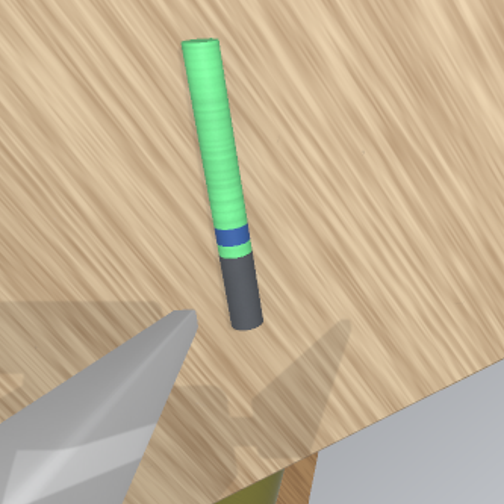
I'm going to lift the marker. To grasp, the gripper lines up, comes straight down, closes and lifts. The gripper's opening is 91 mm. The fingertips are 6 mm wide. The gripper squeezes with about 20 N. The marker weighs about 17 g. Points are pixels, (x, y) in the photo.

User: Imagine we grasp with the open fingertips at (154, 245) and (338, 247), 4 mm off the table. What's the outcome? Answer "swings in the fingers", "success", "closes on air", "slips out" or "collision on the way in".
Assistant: success
